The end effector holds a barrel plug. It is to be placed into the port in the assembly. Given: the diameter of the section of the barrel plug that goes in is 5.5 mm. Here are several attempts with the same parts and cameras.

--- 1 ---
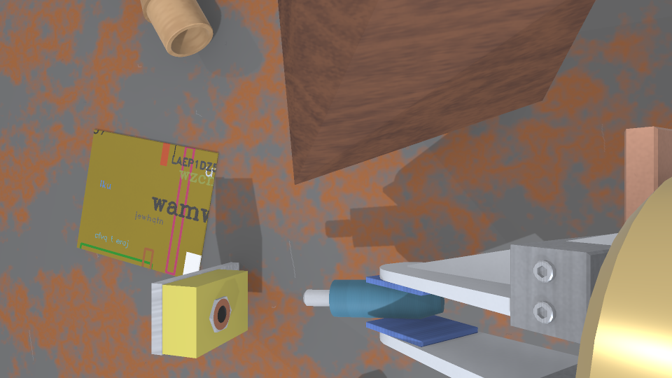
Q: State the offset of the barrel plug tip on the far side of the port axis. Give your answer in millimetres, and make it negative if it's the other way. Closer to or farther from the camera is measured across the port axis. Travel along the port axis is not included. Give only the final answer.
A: +5

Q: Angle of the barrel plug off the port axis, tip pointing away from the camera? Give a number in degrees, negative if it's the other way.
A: +2

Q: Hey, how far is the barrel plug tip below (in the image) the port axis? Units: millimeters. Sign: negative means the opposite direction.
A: -8
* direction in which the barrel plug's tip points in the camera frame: [-0.94, 0.06, 0.34]

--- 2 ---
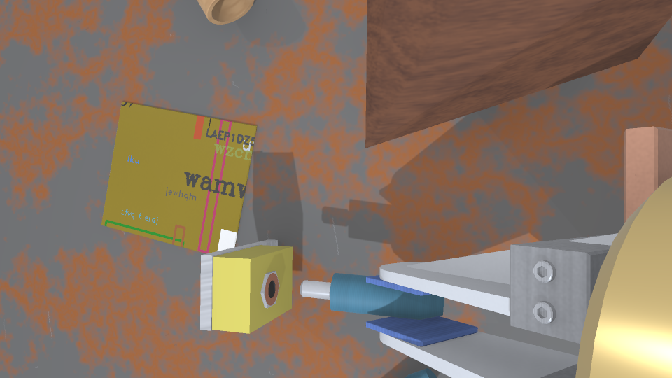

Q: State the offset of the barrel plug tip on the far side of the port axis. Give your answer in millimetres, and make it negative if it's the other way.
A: +4

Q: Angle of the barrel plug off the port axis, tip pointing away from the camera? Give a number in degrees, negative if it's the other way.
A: -6

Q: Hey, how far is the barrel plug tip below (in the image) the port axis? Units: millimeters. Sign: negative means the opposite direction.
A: -1
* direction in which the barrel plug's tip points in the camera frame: [-0.98, -0.06, 0.20]

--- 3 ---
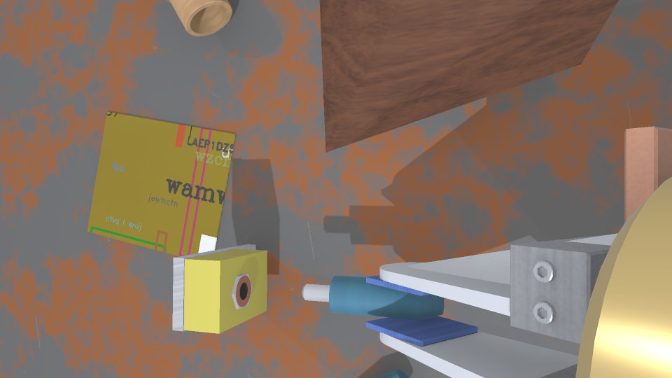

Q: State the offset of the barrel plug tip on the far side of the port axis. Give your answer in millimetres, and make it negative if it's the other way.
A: +6

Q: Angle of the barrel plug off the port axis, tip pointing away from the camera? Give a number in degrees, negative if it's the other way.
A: 0

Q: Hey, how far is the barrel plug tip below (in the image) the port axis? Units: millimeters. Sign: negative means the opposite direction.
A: -1
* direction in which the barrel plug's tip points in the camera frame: [-0.95, 0.00, 0.31]

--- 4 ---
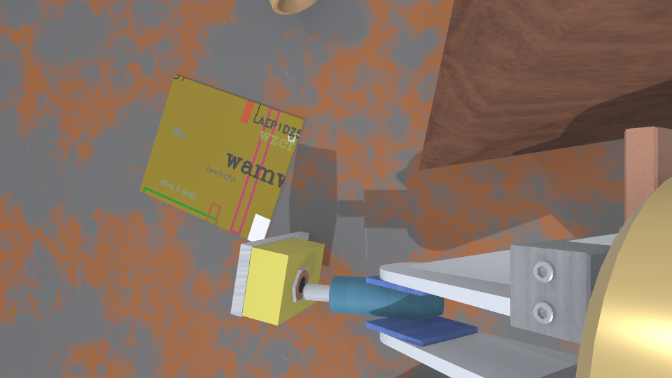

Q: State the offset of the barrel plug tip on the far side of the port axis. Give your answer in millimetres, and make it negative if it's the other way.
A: -1

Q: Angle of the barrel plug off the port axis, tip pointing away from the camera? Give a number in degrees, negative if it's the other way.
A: +3

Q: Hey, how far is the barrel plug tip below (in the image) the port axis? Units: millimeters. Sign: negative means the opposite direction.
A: +2
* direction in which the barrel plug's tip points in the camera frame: [-0.95, 0.00, 0.32]

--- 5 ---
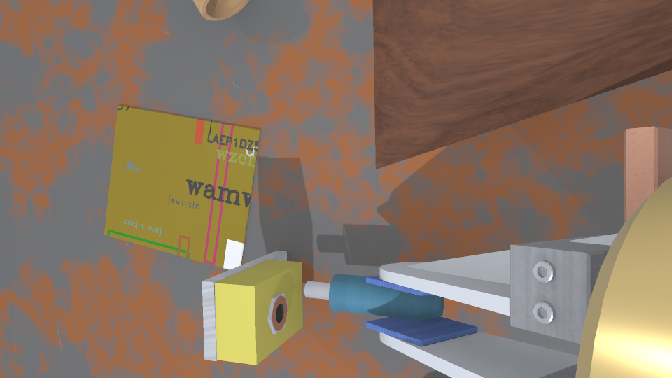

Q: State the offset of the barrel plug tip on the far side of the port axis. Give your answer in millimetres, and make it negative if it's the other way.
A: +16

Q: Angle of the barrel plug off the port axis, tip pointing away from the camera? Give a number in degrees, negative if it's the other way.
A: +1

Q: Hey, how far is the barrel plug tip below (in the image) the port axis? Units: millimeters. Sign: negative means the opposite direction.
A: -8
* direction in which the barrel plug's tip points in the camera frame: [-0.94, -0.02, 0.35]

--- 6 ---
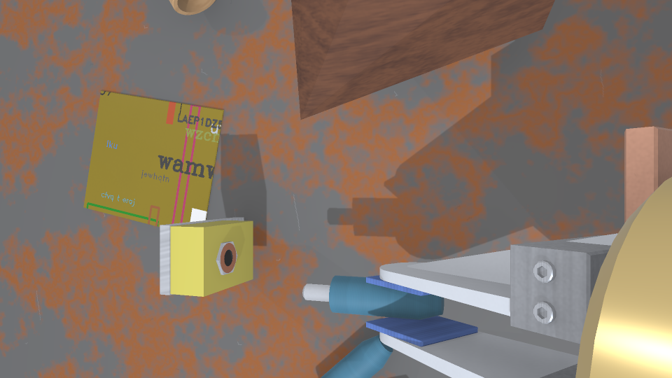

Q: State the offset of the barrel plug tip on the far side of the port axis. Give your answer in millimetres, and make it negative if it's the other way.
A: +4

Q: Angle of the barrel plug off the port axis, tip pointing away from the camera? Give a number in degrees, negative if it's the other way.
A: 0

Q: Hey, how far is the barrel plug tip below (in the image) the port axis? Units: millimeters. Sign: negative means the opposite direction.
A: +10
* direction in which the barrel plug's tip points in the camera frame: [-0.95, 0.00, 0.32]

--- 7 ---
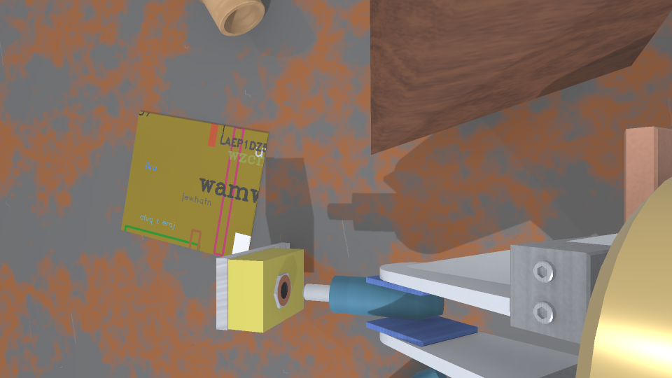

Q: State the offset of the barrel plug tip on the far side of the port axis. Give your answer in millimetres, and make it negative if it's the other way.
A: 0

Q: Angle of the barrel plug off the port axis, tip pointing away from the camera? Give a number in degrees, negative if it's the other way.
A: 0

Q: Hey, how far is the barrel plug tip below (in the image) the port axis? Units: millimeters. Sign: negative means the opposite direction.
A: 0
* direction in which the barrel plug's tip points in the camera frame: [-0.95, 0.00, 0.32]

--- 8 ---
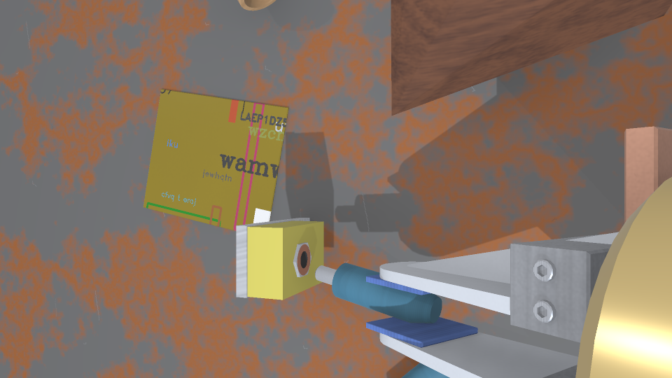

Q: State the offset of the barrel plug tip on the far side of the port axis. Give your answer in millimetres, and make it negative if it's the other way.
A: +9

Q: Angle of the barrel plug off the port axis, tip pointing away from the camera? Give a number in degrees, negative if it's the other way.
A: +14

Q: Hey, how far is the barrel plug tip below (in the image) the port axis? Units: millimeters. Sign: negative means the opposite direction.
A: +4
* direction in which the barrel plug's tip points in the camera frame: [-0.79, -0.15, 0.59]
